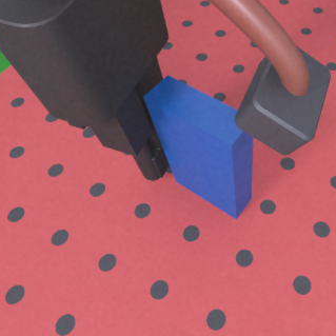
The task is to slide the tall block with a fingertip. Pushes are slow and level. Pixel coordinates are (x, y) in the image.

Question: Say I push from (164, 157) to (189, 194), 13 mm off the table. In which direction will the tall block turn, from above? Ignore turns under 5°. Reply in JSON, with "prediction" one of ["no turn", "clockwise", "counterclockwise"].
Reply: {"prediction": "counterclockwise"}
